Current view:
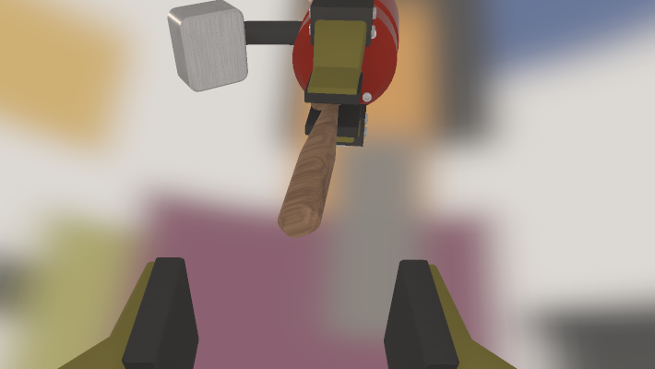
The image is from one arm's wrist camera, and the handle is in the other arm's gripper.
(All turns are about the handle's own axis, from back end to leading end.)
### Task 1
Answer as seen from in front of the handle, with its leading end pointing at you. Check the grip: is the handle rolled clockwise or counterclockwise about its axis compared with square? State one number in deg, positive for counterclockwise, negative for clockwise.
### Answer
26

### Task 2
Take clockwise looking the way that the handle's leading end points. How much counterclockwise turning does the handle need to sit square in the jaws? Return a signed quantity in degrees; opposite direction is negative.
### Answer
26

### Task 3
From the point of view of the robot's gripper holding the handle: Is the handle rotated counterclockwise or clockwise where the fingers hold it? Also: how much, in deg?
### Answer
26° clockwise

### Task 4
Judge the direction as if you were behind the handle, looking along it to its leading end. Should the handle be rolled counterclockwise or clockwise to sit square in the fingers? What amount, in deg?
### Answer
26° counterclockwise
